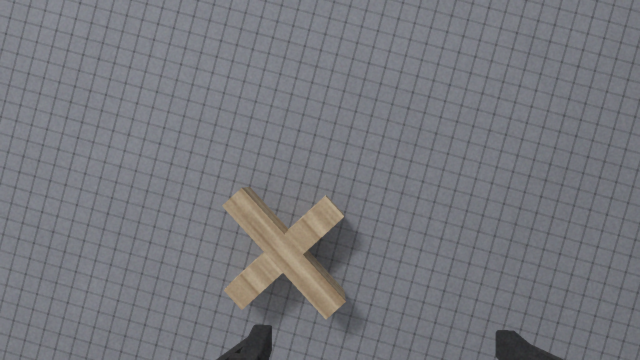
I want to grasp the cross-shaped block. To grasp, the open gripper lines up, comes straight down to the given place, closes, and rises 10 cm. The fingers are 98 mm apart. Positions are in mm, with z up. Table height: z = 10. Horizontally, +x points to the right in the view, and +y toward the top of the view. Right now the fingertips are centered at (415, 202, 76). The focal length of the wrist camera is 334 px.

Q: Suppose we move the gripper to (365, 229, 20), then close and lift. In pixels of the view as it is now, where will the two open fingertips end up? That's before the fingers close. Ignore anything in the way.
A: (205, 249) and (366, 252)

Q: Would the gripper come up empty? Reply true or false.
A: false

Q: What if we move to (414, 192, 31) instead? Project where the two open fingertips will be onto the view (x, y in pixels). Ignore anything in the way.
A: (281, 318) and (452, 321)

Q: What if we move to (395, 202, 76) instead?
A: (227, 337) and (448, 342)

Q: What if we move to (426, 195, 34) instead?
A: (303, 315) and (477, 319)

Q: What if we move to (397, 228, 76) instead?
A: (231, 279) and (453, 283)
